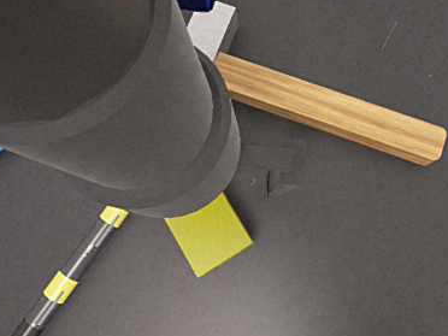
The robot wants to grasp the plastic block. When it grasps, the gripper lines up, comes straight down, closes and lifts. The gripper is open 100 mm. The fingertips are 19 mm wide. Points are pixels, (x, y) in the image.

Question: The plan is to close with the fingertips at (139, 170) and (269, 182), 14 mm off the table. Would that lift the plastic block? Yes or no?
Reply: No
